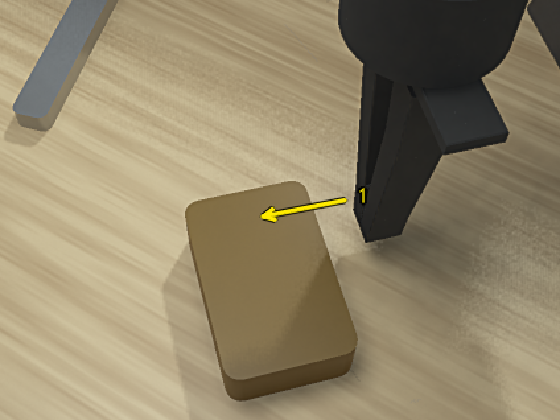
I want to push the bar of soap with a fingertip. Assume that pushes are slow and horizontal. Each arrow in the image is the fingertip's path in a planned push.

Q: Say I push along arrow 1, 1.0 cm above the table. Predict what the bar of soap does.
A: It slides, and turns counterclockwise by about 25° (seen from above).
